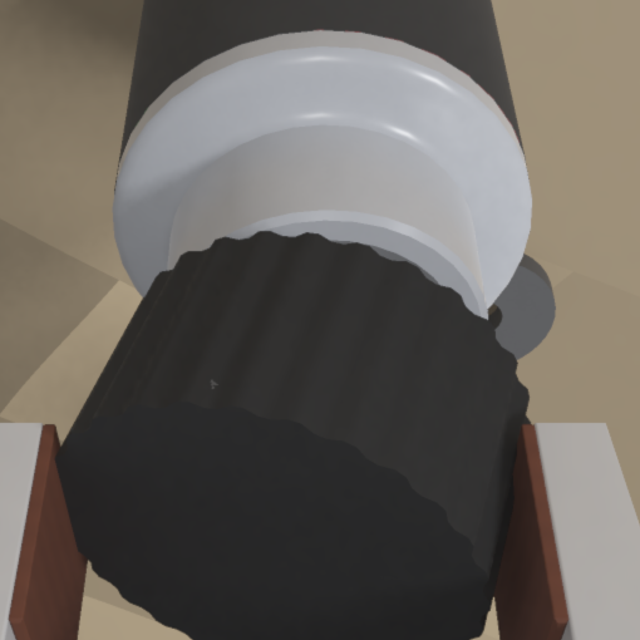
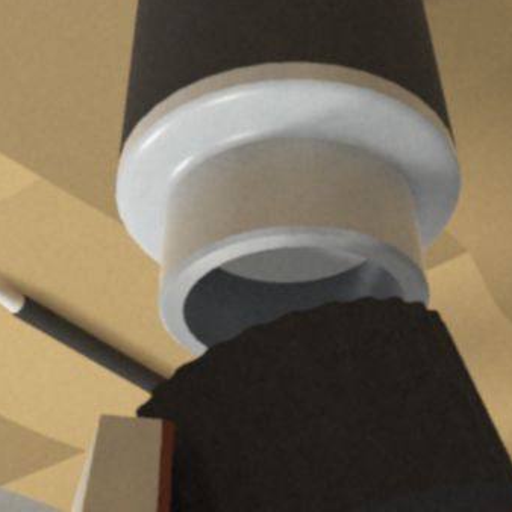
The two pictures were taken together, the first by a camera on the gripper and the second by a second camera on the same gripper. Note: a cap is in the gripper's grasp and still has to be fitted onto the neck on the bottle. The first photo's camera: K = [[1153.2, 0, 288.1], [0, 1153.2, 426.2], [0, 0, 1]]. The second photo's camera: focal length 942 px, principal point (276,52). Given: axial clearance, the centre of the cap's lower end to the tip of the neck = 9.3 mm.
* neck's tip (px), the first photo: (324,342)
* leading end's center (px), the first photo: (326,391)
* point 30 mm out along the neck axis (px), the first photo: (331,580)
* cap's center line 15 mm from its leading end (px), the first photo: (282,508)
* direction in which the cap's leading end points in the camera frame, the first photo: [0.29, -0.74, 0.61]
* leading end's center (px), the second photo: (293,389)
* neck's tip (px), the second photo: (294,311)
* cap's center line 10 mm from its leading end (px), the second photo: (320,469)
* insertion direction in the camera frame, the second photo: [-0.03, -0.68, 0.73]
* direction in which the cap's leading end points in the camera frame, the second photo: [-0.31, -0.70, 0.65]
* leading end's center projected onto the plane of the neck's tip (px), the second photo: (289,322)
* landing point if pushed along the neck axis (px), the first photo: (324,326)

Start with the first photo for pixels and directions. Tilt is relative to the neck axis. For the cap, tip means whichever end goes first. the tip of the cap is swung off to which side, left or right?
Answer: right

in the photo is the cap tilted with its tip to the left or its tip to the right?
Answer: right

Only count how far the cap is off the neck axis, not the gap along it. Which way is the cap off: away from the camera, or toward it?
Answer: toward

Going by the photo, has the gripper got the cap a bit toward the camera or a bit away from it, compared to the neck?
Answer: A bit toward the camera, 2.5 mm.

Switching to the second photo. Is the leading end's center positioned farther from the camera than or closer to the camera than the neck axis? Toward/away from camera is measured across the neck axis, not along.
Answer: farther
